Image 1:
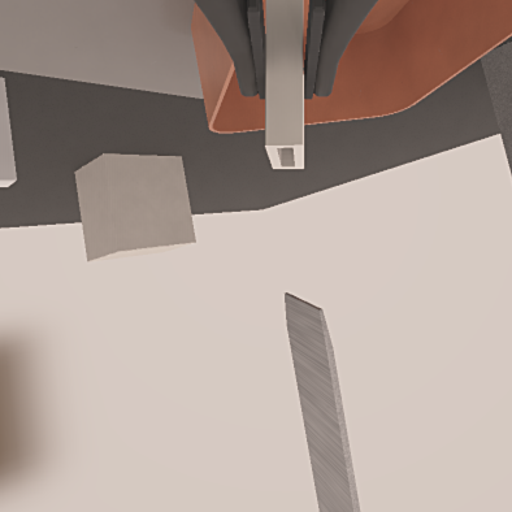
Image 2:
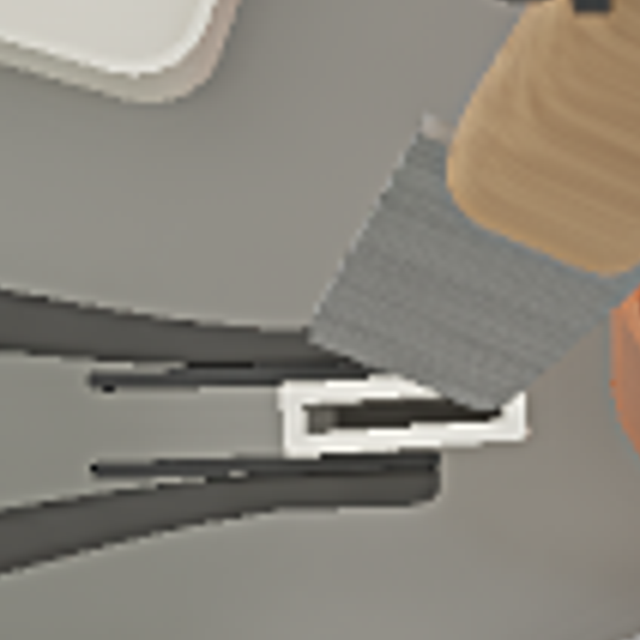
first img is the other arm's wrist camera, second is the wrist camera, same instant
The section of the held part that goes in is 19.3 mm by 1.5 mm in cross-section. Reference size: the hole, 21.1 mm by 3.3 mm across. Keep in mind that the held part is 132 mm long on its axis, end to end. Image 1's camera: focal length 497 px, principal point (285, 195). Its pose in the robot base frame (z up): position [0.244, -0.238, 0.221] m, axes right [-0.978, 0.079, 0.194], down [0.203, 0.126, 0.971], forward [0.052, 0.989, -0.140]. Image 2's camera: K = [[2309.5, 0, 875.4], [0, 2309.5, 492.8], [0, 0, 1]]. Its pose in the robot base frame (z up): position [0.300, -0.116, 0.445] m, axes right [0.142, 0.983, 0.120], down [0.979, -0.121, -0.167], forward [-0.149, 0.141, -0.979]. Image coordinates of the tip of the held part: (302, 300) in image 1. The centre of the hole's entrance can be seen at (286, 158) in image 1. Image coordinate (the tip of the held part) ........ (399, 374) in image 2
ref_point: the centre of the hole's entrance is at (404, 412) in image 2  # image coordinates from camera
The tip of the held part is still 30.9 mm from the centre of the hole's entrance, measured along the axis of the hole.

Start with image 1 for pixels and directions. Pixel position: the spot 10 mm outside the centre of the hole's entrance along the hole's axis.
(286, 203)

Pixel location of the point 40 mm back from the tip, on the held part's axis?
(331, 472)

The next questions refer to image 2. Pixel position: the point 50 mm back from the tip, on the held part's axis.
(508, 240)

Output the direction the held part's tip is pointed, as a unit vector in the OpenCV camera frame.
[-0.35, 0.15, 0.92]

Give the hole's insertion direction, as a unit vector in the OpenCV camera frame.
[-0.14, -0.03, 0.99]

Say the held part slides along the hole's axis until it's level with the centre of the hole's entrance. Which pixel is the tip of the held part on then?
(416, 381)

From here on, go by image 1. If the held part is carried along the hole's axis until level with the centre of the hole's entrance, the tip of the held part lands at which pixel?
(301, 159)

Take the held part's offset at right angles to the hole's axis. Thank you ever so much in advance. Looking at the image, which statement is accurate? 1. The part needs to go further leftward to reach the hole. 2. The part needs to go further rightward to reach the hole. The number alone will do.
1

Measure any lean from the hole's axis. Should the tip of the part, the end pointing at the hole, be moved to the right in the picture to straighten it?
Yes

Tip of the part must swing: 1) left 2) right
2

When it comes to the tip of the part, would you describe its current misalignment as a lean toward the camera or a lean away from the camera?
Toward

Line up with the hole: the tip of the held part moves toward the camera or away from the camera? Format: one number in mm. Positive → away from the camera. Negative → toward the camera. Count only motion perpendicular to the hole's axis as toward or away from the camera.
-1.5

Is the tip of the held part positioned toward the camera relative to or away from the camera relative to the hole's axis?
Away

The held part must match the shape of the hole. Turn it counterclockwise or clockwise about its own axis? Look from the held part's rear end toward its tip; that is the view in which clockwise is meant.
Counterclockwise

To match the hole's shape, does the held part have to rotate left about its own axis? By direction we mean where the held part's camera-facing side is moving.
Yes
